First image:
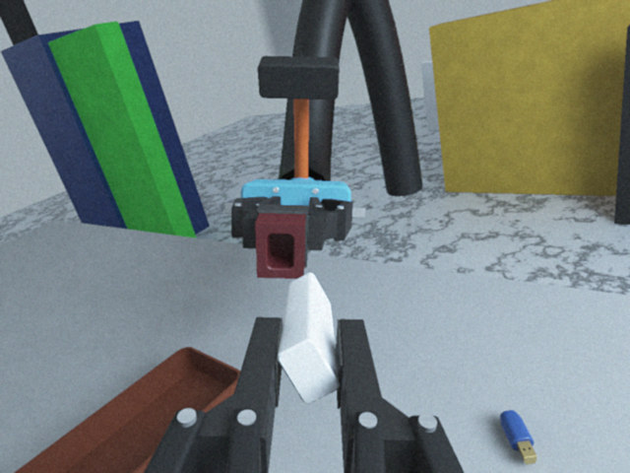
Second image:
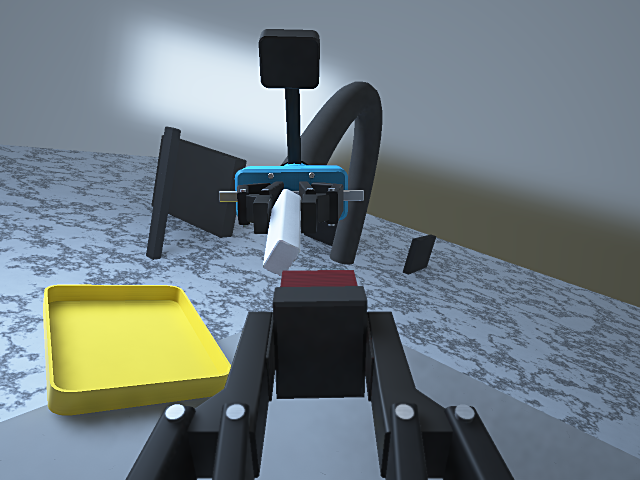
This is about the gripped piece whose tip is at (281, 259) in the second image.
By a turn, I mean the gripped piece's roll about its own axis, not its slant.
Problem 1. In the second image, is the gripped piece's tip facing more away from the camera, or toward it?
toward

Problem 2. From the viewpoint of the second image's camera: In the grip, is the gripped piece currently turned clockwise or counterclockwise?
clockwise

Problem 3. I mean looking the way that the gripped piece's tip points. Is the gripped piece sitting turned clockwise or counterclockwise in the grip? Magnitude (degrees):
counterclockwise, 30.0 degrees
